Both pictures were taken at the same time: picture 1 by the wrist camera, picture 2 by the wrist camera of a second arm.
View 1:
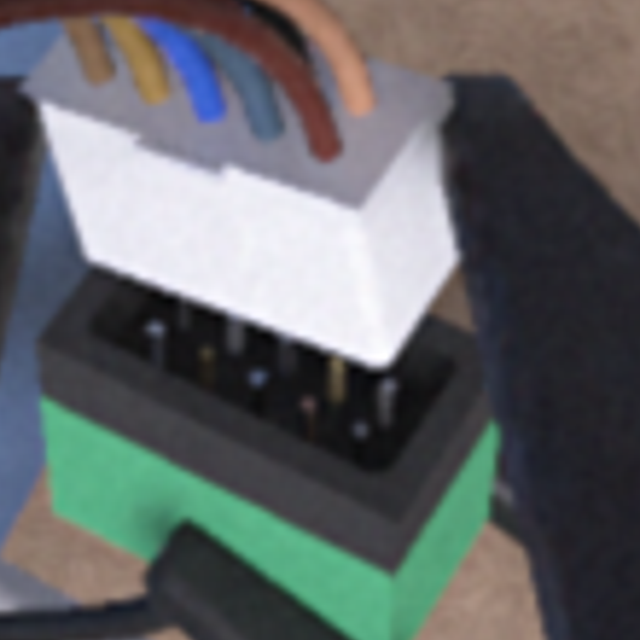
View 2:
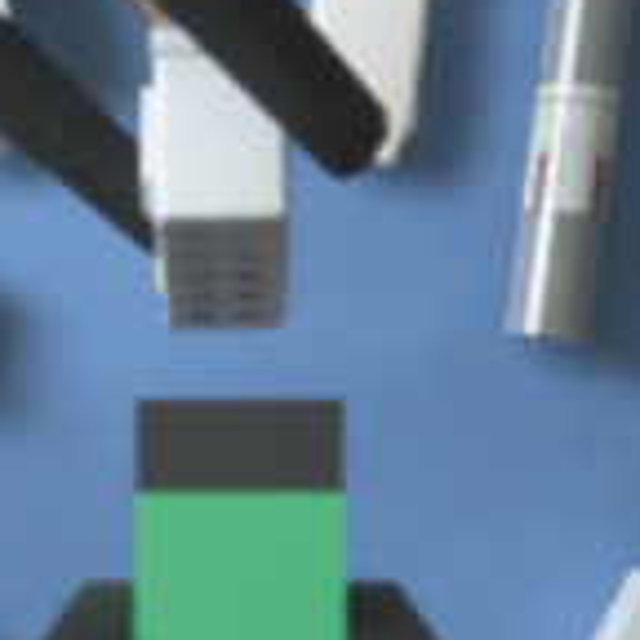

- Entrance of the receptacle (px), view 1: [271, 345]
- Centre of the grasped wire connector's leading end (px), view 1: [269, 254]
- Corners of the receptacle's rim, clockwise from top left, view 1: [167, 217], [463, 360], [384, 482], [81, 330]
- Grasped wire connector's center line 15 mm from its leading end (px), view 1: [232, 102]
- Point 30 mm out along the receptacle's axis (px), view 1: [274, 77]
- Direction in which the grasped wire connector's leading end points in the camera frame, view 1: [0.15, 0.68, 0.72]
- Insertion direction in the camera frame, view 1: [-0.01, 0.62, 0.78]
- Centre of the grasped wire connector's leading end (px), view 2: [224, 277]
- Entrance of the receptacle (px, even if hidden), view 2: [239, 429]
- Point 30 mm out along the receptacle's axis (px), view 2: [239, 85]
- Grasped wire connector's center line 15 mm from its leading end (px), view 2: [222, 118]
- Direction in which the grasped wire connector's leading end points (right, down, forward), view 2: [0.01, 0.97, -0.25]
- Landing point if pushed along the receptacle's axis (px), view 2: [224, 428]
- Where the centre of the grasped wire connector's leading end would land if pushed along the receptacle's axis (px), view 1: [268, 361]

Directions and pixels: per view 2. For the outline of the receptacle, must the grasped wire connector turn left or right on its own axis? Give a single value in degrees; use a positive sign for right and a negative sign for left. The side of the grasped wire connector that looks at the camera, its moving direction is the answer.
0

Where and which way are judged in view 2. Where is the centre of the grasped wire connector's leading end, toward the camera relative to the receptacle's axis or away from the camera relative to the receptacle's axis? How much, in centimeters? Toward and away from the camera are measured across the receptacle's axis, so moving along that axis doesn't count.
Toward, 0.05 cm

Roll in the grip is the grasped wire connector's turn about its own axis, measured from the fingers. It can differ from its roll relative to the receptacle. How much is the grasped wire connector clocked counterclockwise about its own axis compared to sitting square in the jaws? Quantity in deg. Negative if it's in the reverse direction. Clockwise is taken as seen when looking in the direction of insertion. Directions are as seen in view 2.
-31

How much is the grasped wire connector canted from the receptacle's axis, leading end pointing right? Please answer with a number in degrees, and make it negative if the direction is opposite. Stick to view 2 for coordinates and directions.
1

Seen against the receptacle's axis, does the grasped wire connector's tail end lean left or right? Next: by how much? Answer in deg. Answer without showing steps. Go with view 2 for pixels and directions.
Left, 1°

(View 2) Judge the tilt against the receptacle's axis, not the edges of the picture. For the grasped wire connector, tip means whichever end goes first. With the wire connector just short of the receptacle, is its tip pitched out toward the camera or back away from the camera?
Out toward the camera

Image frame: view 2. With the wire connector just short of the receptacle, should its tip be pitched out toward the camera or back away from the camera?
Back away from the camera

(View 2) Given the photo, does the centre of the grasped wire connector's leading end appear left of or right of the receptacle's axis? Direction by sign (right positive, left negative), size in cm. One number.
-0.13

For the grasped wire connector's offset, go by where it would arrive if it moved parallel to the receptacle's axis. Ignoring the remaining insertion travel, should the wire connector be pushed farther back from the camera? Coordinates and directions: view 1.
Yes.
